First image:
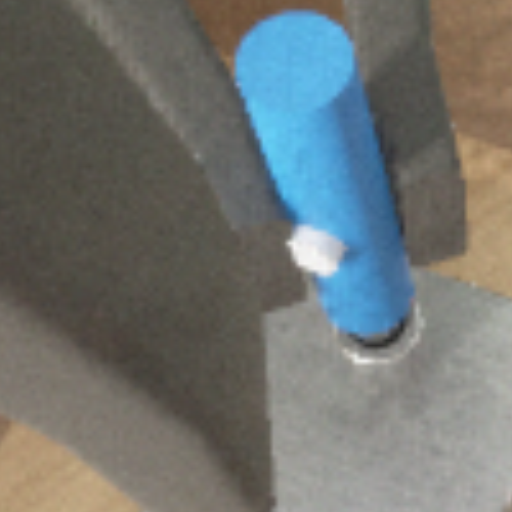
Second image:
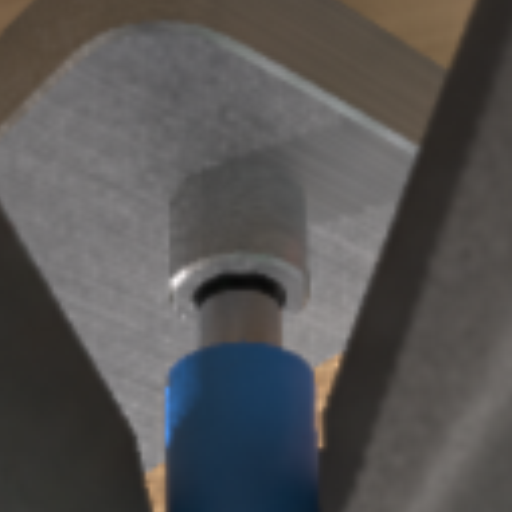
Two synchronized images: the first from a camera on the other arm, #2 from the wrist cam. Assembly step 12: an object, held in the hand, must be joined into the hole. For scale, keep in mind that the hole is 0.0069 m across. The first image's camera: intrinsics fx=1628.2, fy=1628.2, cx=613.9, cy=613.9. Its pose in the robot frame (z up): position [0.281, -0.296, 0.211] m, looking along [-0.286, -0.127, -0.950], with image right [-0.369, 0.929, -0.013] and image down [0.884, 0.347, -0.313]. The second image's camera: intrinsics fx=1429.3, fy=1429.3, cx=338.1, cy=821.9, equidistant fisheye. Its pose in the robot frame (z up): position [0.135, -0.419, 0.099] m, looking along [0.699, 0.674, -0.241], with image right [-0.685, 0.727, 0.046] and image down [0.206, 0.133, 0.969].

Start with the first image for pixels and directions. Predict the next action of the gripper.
It's lined up and straight, so slide it straight in.
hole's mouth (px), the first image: [376, 322]
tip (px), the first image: [375, 318]
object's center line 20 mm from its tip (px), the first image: [347, 229]
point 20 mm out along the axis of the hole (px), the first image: [349, 234]
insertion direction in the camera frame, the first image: [0.01, 0.31, 0.95]
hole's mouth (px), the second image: [239, 298]
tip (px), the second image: [239, 312]
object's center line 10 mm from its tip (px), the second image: [241, 424]
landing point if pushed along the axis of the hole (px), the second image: [239, 299]
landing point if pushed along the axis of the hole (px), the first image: [377, 323]
